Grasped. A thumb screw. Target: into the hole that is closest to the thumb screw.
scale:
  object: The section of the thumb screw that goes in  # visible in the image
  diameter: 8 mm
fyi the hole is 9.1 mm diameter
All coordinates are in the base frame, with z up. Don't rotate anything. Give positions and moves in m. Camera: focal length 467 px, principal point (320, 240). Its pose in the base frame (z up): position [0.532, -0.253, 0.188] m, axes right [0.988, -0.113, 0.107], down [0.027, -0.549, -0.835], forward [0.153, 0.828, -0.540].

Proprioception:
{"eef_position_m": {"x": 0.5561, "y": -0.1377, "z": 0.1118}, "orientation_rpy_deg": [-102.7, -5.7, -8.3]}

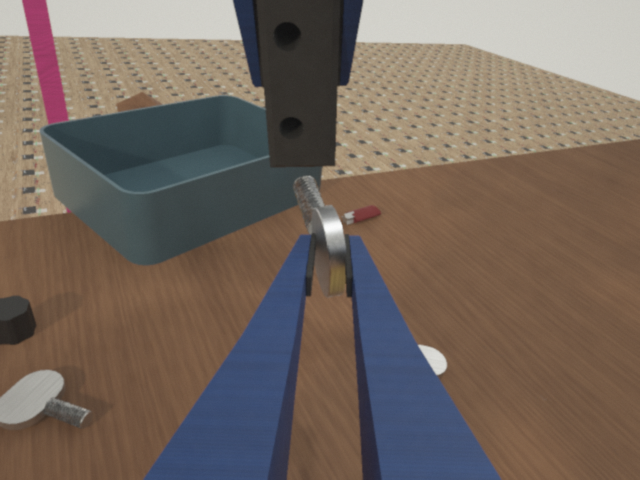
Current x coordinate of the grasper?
0.5561 m

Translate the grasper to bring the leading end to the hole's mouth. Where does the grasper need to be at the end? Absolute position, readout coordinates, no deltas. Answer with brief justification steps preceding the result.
Now at {"x": 0.5561, "y": -0.1377, "z": 0.1118}
Move by {"x": -0.0036, "y": 0.0244, "z": 0.0102}
x: 0.5561 - 0.0036 = 0.5525
y: -0.1377 + 0.0244 = -0.1133
z: 0.1118 + 0.0102 = 0.1220
Final answer: {"x": 0.5525, "y": -0.1133, "z": 0.1220}
